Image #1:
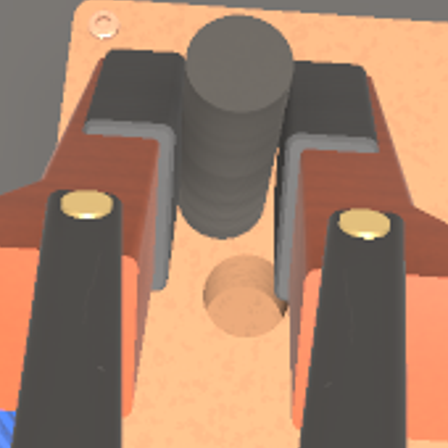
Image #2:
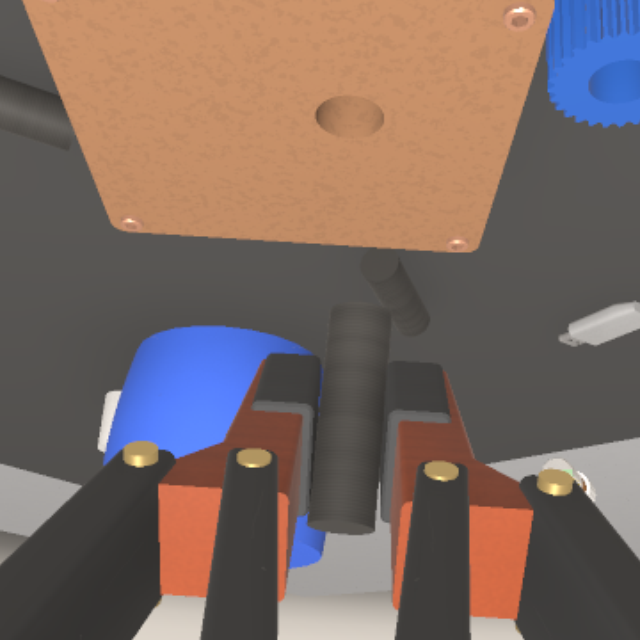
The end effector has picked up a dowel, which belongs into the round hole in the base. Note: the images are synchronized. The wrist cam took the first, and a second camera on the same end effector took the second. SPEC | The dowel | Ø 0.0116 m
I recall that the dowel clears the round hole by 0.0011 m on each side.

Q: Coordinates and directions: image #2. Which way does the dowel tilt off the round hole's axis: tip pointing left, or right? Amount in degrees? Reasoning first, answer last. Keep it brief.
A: Tip at [361, 314]
30 mm back along its center line: [346, 472]
If it were straight, that would be at [351, 471]
The difference has a component of 5.8 px left
At about 5.76 px/mm, that's 5.8 / 5.76 = 1.0 mm
Its back end leans asin(1.0 / 30) = 2° that way, so its tip points right
Answer: Right, 2°
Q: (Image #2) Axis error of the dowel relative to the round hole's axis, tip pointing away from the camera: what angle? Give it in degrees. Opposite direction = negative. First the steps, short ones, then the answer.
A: Tip at [361, 314]
30 mm back along its center line: [346, 472]
If it were straight, that would be at [351, 471]
The difference has a component of 1.4 px away from the camera
At about 1.57 px/mm, that's 1.4 / 1.57 = 0.9 mm
Its back end leans asin(0.9 / 30) = 2° that way, so its tip points towards the camera
Answer: -2
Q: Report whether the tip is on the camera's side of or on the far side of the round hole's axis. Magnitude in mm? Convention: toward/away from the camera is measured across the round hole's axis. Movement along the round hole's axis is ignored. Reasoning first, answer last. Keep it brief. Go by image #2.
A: Image #2: tip at [361, 314], round hole at [349, 117]
Image #1: tip at [221, 197], round hole at [246, 295]
Let g be the gap along the axis, d the offset away from image #2's camera, and s the offset to the right in image #2
s ≈ 4.6 mm
In image #2 it looks 34.7 mm out along the axis: 0.8 g + 0.6 d - 0.01 s = 34.7
In image #1 it looks 12.4 mm out along the axis: 0.27 g + 0.96 d - 0.04 s = 12.4
Solving: g = 42.6 mm, d = 1.1 mm
Answer: Far side, 1.1 mm
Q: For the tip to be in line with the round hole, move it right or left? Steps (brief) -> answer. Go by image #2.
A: Tip at [361, 314], round hole at [349, 117]
Gap along the axis ≈ 42.6 mm
Pushed straight in, it lands at [372, 122]
Its miss has a component of 22.8 px right
Scale that way ≈ 5.0 px/mm
Offset = 22.8 / 5.0 = 4.6 mm
Answer: Left
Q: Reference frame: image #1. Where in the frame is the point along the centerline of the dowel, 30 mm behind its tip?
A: [234, 101]
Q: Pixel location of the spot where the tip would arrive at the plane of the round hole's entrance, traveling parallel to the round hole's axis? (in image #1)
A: [218, 287]
